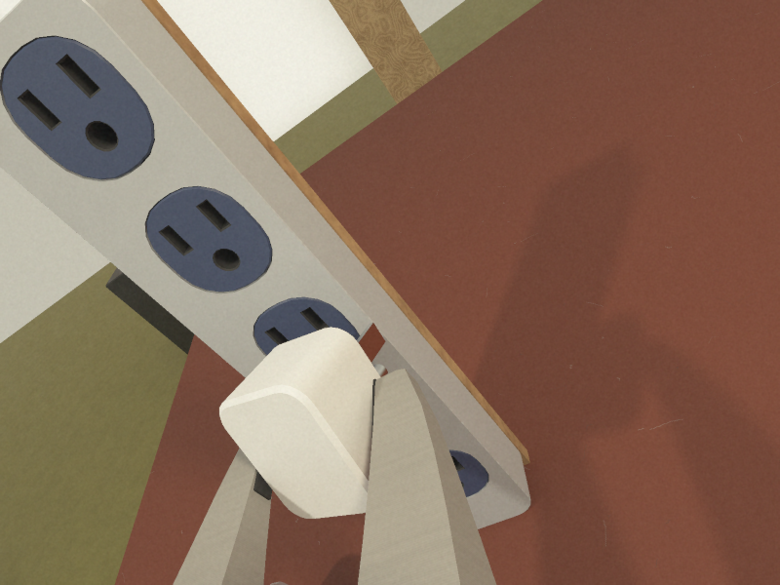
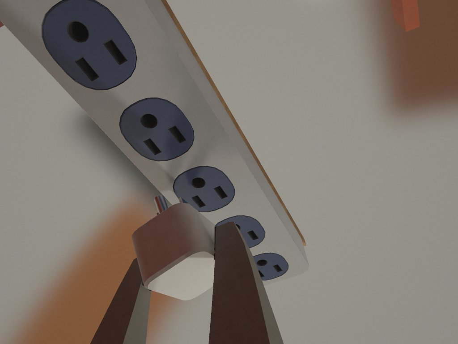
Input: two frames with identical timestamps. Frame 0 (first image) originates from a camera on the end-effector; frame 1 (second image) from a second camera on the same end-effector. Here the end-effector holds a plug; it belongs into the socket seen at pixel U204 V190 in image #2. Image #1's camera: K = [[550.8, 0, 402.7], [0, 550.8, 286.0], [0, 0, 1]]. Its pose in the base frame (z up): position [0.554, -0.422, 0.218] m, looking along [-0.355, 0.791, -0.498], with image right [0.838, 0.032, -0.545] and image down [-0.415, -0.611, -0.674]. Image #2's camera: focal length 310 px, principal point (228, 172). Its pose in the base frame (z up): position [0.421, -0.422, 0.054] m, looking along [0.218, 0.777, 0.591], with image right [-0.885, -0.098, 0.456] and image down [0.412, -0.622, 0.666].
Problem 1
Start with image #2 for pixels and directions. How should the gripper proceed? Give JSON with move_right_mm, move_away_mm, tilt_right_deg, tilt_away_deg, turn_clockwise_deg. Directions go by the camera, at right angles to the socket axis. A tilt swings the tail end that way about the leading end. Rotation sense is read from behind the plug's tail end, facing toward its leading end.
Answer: {"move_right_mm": 17.7, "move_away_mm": -2.7, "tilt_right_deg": -22, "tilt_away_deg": -4, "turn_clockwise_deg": 0}
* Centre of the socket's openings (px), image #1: (308, 340)
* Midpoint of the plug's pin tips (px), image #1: (369, 353)
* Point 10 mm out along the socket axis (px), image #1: (303, 365)
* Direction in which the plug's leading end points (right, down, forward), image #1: [0.35, -0.48, 0.80]
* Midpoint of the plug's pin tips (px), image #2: (166, 203)
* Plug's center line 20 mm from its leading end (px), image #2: (179, 237)
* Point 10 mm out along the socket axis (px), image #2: (204, 205)
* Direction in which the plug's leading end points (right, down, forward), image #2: [-0.40, -0.68, 0.62]
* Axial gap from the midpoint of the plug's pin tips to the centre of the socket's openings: 0.0074 m
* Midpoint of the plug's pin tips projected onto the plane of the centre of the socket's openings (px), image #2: (167, 192)
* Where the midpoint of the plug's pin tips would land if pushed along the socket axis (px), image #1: (370, 335)
